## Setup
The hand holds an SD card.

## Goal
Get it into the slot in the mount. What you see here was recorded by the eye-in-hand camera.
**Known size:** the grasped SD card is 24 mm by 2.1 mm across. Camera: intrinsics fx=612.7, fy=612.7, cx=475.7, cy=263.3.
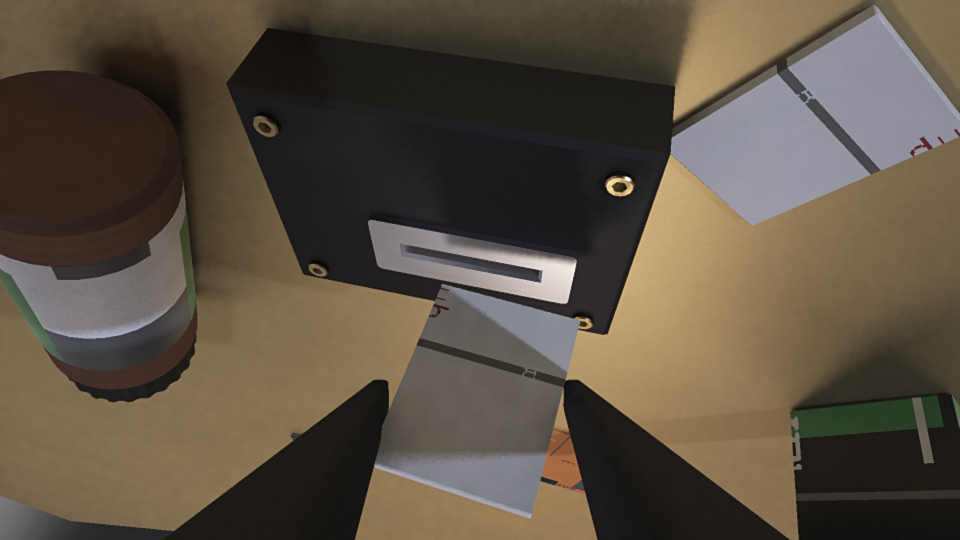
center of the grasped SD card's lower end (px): [509, 304]
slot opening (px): [470, 263]
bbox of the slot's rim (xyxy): [403, 246, 538, 280]
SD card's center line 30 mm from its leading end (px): [452, 476]
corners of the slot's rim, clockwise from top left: [403, 246], [538, 272], [537, 280], [404, 254]
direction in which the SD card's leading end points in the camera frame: [0.30, -0.77, 0.56]
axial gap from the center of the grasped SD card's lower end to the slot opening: 7 mm
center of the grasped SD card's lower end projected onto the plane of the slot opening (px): [517, 272]
